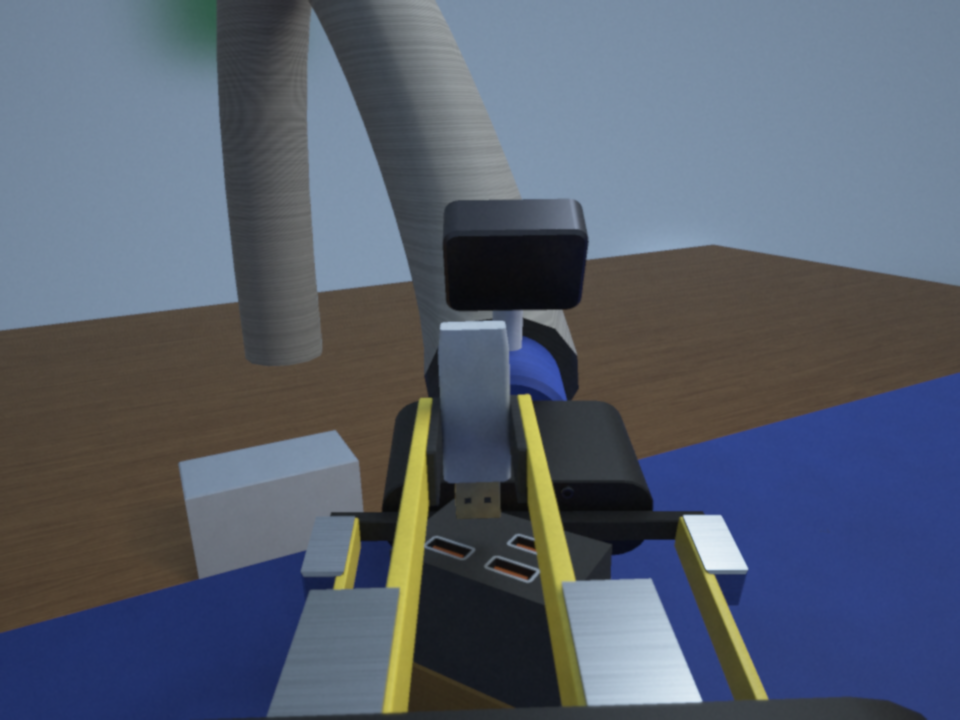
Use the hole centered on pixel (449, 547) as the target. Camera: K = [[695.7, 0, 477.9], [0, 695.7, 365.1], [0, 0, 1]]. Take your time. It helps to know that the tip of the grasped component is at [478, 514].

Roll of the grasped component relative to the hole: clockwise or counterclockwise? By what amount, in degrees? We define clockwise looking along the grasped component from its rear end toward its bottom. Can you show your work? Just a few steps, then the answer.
Across its bottom, its midline runs from [456, 515] to [500, 514]
Matched to the hole, that would run from [459, 509] to [497, 520]
So it's rolled about 33° counterclockwise
So: Counterclockwise, 33°
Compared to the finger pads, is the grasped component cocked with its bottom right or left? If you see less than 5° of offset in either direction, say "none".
none
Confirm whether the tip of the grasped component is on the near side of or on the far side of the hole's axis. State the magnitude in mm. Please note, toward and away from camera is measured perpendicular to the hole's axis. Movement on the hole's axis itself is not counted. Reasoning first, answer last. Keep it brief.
Bottom at [478, 514], hole at [449, 547]
Gap along the axis ≈ 8.2 mm
Pushed straight in, it lands at [479, 540]
Its miss has a component of 5.7 px to the far side
Scale that way ≈ 2.02 px/mm
Offset = 5.7 / 2.02 = 2.8 mm
So: Far side, 2.8 mm
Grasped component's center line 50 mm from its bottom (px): [473, 340]
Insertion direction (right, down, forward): [0.03, 0.95, 0.32]
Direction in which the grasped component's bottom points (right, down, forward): [0.02, 0.95, 0.32]
